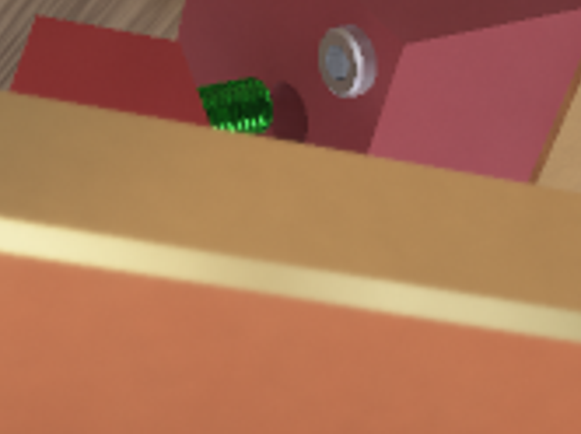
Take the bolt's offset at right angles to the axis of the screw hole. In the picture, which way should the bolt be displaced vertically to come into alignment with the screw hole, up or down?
Down
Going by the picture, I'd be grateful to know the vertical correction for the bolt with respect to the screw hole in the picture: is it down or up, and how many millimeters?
Down, 1.8 mm
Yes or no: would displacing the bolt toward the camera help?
Yes
